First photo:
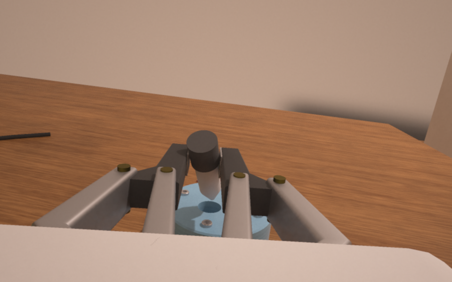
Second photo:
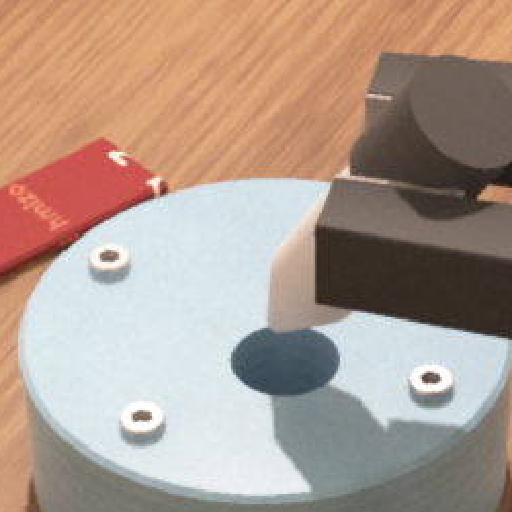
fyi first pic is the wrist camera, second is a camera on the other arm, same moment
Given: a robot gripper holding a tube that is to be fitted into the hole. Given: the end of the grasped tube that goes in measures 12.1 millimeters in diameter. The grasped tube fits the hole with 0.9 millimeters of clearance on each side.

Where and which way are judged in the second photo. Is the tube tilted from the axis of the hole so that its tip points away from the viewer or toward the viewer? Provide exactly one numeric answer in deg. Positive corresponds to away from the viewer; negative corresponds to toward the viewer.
19
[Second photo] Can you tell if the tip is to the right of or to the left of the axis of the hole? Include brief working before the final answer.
Tip at (277, 322), hole at (285, 359)
Gap along the axis ≈ 5.1 mm
Pushed straight in, it lands at (278, 353)
Its miss has a component of 7.0 px to the left
Scale that way ≈ 7.91 px/mm
Offset = 7.0 / 7.91 = 0.9 mm
=> Left
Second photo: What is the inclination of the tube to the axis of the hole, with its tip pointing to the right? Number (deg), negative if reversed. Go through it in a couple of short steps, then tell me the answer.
Tip at (277, 322)
30 mm back along its center line: (389, 198)
If it were straight, that would be at (273, 124)
The difference has a component of 113.8 px to the right
At about 8.64 px/mm, that's 113.8 / 8.64 = 13.2 mm
Its upper end leans asin(13.2 / 30) = 26° that way, so its tip points to the left
=> -26
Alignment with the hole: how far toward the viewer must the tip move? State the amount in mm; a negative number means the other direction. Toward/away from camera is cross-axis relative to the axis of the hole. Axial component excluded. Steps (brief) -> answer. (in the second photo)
The second photo: tip at (277, 322), hole at (285, 359)
The first photo: tip at (212, 198), hole at (209, 206)
Let g be the gap along the axis, d the offset away from the second photo's camera, and s the offset to the right in the second photo
s ≈ -0.9 mm
In the second photo it looks 4.7 mm out along the axis: 0.75 g + 0.66 d = 4.7
In the first photo it looks 1.0 mm across the axis (right is positive): 0.96 d + 0.29 s = 1.0
Solving: g = 5.1 mm, d = 1.3 mm
=> 1.3
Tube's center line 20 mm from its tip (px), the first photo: (208, 177)
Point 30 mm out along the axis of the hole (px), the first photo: (214, 158)
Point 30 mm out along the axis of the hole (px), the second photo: (281, 167)
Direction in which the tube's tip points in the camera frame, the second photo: [-0.40, 0.40, 0.82]
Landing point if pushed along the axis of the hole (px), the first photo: (211, 205)
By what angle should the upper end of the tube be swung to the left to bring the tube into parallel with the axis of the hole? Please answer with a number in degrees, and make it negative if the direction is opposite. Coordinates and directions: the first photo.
-9
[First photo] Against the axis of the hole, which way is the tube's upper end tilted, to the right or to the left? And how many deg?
9 deg left
